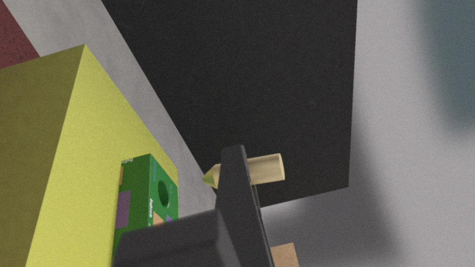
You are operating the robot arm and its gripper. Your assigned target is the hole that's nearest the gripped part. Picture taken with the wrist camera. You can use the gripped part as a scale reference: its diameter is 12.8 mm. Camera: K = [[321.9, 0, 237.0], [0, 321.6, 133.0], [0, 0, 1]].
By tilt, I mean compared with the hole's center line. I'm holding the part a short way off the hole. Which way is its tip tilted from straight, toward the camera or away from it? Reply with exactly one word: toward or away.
away
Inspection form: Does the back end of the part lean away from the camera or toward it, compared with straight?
The back end leans 7.1° toward the camera.
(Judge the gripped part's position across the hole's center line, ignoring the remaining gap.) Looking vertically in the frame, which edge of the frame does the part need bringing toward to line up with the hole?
The bottom edge
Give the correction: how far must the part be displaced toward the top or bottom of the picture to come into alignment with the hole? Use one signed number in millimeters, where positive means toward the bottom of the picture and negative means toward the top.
+2.3 mm
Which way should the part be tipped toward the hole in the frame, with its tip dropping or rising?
dropping
